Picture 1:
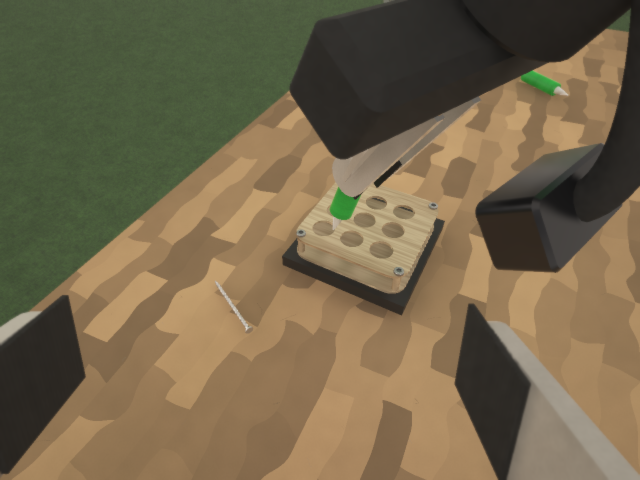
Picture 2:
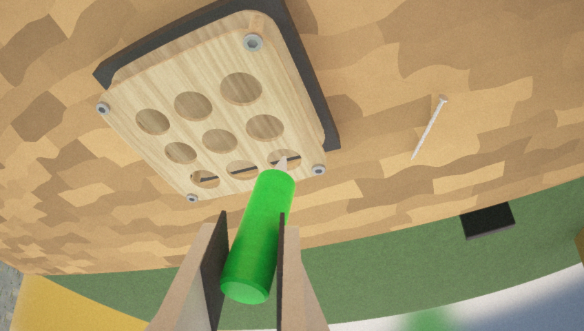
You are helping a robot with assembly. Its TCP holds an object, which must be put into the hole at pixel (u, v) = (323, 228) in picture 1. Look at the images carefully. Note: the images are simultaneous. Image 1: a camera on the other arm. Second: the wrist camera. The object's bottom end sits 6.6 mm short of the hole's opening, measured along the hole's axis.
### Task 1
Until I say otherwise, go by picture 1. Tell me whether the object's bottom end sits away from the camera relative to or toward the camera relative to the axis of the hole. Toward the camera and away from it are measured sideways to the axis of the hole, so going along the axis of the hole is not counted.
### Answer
toward
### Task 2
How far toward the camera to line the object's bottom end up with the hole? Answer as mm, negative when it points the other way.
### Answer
-8
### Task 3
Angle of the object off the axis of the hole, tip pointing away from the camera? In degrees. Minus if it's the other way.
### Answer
1
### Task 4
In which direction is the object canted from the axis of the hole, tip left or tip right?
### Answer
left
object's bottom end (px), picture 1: [333, 229]
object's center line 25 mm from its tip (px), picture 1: [344, 202]
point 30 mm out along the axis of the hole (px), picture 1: [324, 194]
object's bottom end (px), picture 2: [284, 157]
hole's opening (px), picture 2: [284, 160]
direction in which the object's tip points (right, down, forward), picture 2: [0.17, -0.63, 0.76]
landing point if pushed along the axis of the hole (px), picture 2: [284, 145]
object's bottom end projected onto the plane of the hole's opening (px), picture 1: [332, 236]
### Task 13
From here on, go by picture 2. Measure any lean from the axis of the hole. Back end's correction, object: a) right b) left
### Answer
a
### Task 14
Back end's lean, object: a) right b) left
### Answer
b
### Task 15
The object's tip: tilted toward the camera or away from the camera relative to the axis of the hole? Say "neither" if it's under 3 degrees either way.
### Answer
away
